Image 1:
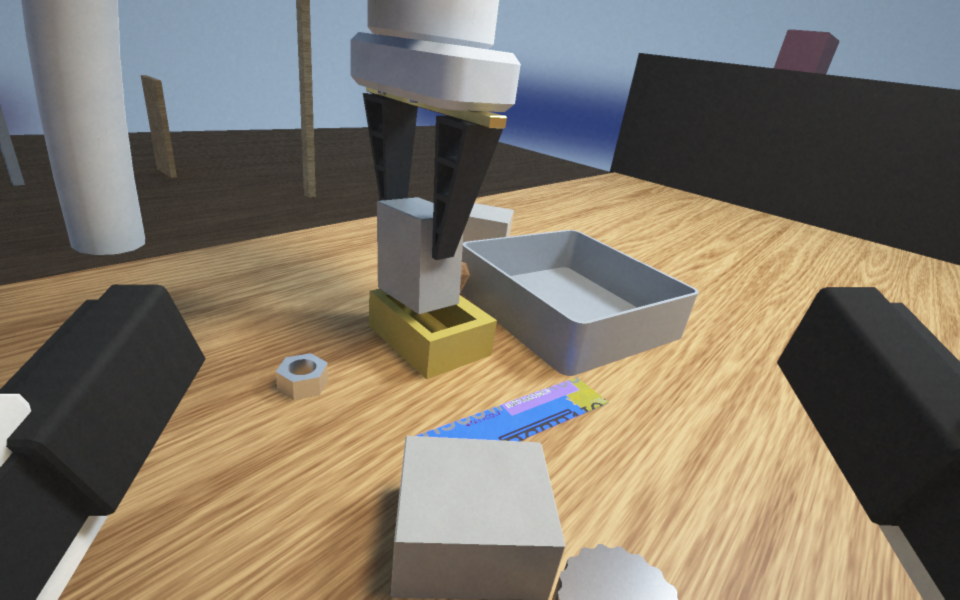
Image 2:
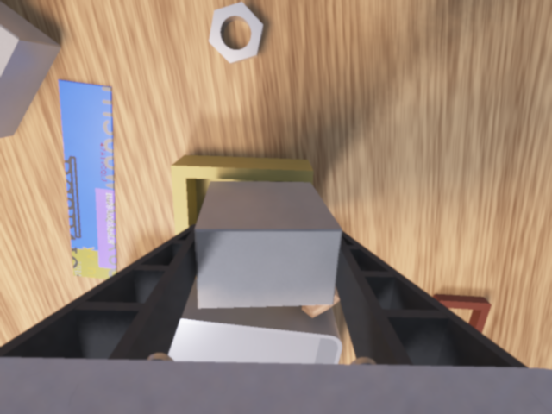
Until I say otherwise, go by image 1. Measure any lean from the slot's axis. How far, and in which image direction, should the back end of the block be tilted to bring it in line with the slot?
3° to the right
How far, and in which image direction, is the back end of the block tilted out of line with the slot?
3° to the left
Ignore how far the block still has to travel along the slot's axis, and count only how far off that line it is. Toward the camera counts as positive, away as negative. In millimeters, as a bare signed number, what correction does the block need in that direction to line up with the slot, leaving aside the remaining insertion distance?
8.0
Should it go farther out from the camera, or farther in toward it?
Farther in toward the camera, 8.0 mm.
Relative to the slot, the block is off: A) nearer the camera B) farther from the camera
B
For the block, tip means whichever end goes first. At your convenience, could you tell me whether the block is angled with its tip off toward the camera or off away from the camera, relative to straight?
Toward
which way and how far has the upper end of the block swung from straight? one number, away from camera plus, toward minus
+4°
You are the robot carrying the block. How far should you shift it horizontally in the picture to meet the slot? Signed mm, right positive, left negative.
+9.7 mm
